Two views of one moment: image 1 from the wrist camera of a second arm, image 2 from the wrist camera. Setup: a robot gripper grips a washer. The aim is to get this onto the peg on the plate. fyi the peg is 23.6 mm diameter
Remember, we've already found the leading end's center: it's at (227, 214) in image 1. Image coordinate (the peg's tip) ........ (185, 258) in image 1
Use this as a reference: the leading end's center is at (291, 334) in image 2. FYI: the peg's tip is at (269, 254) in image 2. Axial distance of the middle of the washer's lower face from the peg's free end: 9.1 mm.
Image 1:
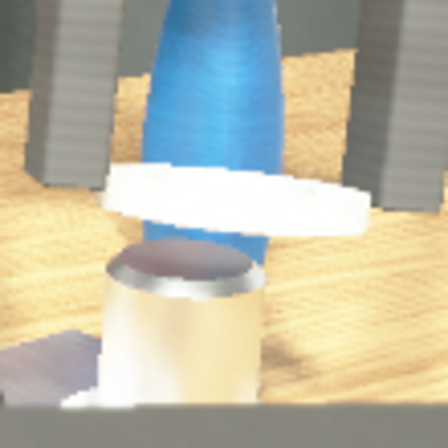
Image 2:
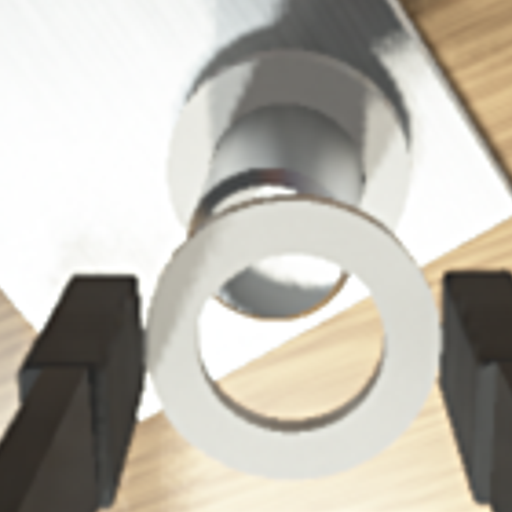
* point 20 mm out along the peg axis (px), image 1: (194, 128)
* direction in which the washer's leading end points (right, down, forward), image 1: [-0.08, 0.99, 0.13]
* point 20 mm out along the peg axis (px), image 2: (254, 323)
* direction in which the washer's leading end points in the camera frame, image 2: [0.00, -0.36, 0.93]
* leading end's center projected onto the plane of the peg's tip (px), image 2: (296, 303)
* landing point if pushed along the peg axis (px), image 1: (223, 274)
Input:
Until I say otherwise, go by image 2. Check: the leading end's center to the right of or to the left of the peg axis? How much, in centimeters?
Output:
0.50 cm right
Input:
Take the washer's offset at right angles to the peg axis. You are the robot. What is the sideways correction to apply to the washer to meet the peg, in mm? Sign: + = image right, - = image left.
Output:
-5.0 mm
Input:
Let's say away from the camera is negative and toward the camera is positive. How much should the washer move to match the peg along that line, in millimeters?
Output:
+6.6 mm
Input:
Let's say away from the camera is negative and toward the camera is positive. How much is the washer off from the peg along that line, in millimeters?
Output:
-6.6 mm
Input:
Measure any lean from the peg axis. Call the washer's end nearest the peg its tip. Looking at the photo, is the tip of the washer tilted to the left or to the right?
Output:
To the left.
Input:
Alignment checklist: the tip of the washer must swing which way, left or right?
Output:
right
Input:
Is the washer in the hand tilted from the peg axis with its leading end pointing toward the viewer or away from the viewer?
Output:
away
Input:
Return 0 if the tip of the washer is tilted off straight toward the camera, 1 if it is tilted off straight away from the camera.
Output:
1
